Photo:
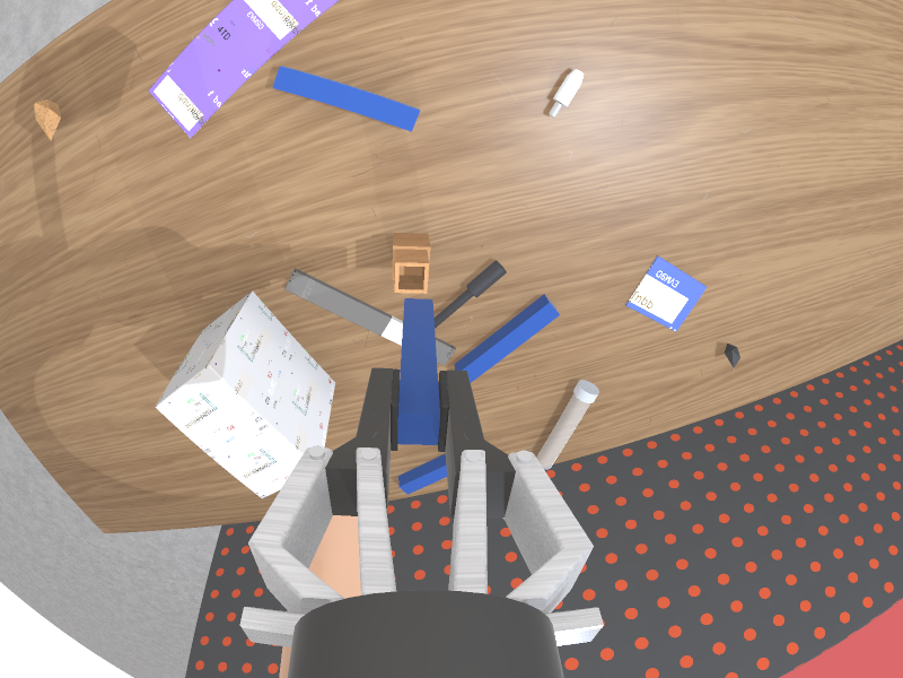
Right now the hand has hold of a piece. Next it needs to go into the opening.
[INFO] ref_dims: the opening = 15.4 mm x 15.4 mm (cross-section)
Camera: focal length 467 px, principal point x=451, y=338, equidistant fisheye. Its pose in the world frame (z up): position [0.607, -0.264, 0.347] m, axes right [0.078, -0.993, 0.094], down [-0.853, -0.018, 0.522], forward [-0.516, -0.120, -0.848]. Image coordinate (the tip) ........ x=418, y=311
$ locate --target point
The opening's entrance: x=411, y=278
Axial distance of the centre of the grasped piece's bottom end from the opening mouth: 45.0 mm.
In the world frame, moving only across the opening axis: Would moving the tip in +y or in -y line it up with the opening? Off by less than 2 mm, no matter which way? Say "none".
+y
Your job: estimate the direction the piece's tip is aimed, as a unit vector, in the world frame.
[-0.02, -0.03, -1.00]
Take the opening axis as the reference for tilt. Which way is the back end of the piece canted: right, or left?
It's canted left.
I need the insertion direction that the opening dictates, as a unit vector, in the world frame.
[0.00, 0.00, -1.00]
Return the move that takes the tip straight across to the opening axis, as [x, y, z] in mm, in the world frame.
[-1.2, 2.6, 0.0]
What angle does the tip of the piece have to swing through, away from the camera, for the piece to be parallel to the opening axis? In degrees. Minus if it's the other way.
-1
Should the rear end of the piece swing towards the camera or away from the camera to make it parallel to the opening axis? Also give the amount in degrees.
Away, 1°
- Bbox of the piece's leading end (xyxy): [403, 298, 432, 324]
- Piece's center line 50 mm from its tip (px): x=418, y=364
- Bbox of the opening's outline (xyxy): [398, 266, 424, 290]
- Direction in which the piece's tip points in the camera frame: [-0.06, -0.51, 0.86]
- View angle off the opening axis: 24°
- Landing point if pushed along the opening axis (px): x=415, y=276
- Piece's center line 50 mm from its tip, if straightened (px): x=421, y=366
